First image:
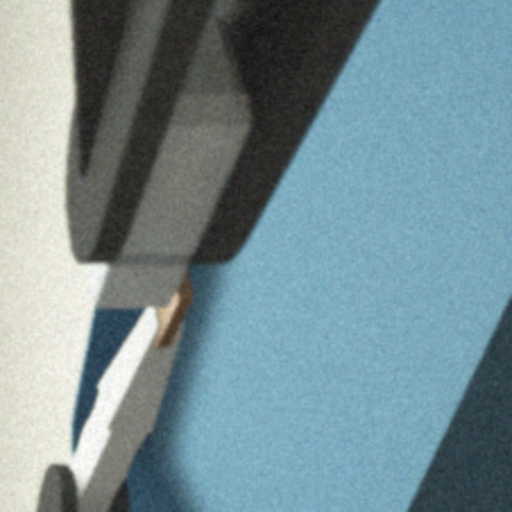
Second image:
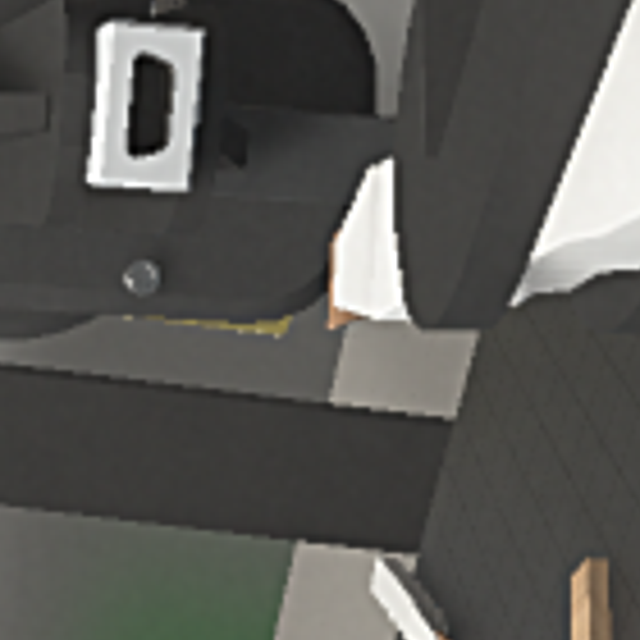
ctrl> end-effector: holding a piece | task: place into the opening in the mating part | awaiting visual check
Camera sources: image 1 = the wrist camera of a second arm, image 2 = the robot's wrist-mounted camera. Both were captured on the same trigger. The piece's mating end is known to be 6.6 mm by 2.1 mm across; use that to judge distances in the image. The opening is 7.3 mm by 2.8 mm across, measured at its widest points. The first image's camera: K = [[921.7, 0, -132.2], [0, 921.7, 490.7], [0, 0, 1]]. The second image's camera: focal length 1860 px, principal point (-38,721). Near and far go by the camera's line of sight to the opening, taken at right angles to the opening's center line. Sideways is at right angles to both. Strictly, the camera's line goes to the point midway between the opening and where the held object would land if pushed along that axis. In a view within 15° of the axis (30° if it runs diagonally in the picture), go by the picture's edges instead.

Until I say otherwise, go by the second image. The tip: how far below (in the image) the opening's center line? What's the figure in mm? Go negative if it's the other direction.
12

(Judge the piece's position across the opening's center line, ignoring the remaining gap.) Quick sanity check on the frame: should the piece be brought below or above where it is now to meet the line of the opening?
Above

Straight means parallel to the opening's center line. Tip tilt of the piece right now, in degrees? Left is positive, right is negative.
-4°

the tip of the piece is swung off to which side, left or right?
right

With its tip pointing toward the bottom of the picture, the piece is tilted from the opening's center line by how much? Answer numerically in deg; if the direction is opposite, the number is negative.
9

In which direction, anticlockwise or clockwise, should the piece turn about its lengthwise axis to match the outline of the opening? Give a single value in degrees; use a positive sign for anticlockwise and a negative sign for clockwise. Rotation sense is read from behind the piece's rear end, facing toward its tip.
-2

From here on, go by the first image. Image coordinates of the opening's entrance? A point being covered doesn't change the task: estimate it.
(123,263)

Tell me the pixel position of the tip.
(182,281)

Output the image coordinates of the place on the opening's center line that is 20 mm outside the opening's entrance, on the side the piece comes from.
(83,375)

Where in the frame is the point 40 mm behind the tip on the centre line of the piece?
(94,475)

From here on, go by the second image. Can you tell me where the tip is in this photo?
(344,281)

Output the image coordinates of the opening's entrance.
(151,106)

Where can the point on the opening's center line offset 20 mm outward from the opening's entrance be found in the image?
(196,96)

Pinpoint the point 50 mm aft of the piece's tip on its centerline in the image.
(558,173)

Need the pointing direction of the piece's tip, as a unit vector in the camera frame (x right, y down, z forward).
[0.01, -0.14, 0.99]

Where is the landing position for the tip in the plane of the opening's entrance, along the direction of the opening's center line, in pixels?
(292,269)

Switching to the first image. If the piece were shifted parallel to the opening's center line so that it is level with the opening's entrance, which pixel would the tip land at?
(228,180)

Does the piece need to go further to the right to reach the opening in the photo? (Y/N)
N

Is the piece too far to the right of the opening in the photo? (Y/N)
Y
